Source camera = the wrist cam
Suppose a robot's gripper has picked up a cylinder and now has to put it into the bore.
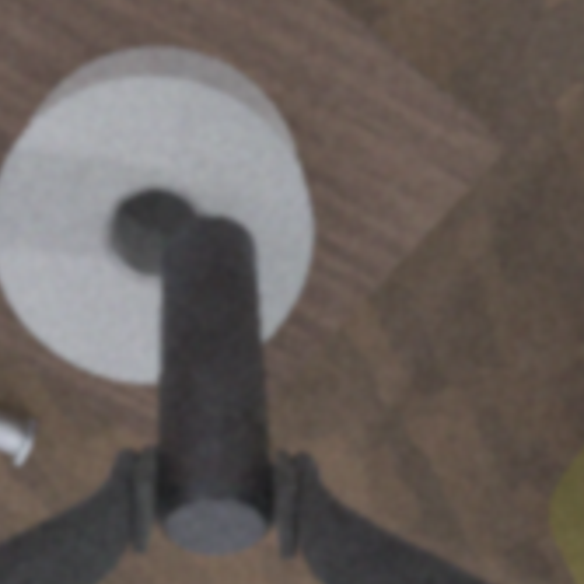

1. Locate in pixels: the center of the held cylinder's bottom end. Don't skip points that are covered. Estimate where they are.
[208, 245]
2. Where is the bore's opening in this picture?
[155, 236]
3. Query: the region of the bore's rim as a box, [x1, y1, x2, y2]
[109, 191, 201, 279]
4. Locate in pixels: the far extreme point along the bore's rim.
[152, 279]
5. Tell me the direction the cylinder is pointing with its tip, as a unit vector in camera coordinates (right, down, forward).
[0.05, -0.72, 0.69]
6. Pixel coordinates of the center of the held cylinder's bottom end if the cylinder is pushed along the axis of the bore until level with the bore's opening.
[208, 236]
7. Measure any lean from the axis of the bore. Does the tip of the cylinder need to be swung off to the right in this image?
Yes.
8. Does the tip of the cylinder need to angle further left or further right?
Further right
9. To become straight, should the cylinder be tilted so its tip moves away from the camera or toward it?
It should be tilted so its tip moves away from the camera.
